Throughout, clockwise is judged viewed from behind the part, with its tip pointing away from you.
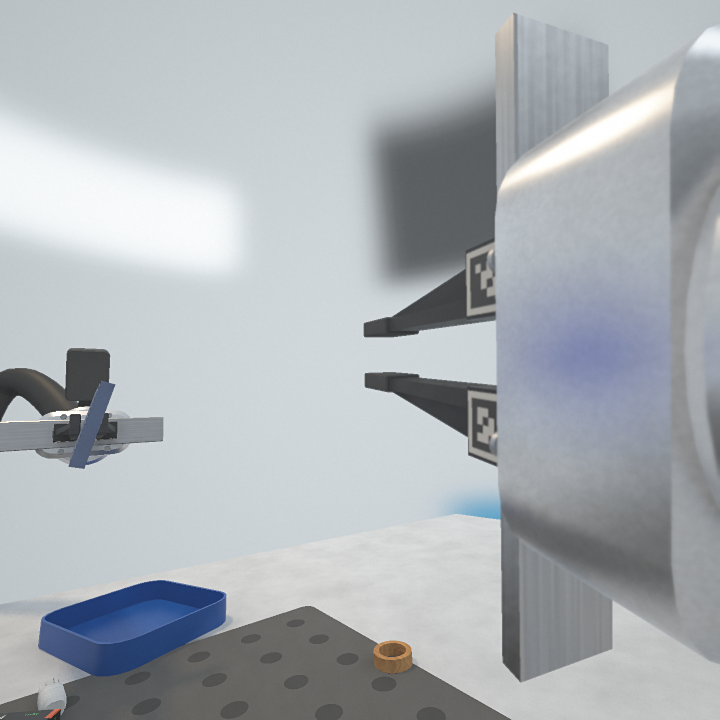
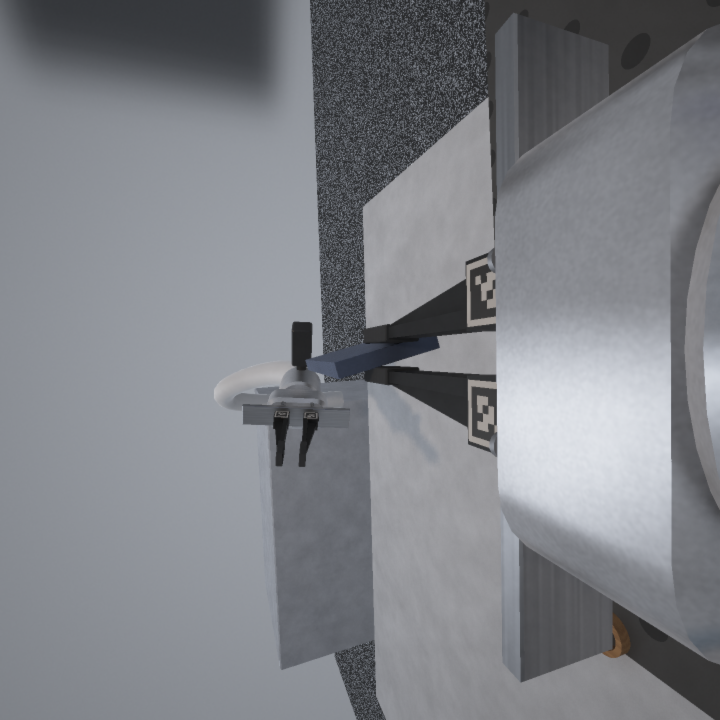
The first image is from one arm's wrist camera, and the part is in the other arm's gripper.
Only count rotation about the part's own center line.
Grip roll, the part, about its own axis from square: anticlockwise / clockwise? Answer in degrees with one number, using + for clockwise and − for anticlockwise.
-15
